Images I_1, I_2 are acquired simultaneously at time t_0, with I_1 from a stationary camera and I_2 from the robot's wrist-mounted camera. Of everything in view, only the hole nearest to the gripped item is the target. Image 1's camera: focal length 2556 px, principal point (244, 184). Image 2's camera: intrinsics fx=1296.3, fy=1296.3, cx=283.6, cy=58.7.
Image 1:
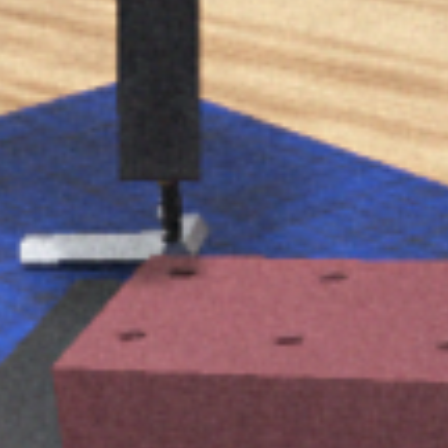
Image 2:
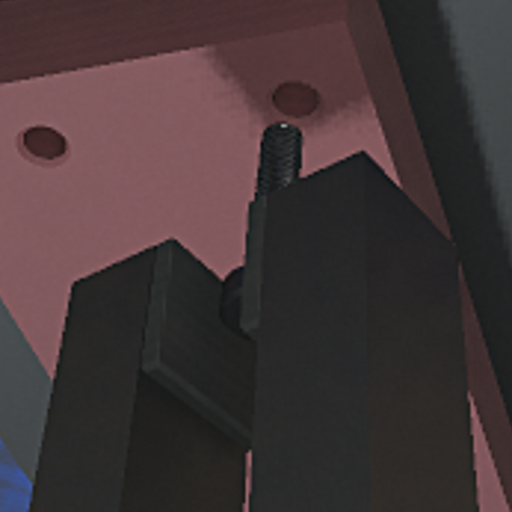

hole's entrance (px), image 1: (183, 272)
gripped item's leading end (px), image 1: (172, 239)
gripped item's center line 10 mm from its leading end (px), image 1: (170, 196)
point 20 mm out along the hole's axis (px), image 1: (173, 186)
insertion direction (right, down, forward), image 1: [0.10, 0.94, 0.33]
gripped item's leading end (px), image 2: (282, 136)
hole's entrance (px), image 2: (295, 103)
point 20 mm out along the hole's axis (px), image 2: (278, 221)
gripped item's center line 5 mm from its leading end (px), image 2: (279, 168)
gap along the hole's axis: 7.7 mm
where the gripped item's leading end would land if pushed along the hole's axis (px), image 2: (288, 94)
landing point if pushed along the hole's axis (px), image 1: (176, 272)
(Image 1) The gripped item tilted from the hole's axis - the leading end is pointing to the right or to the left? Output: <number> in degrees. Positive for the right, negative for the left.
-4
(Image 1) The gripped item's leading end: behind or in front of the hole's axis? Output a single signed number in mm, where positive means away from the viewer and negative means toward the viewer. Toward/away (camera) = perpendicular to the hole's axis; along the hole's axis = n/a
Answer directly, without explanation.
0.2
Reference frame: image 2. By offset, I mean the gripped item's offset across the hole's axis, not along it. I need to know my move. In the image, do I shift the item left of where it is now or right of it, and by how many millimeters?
Right of it, 0.9 mm
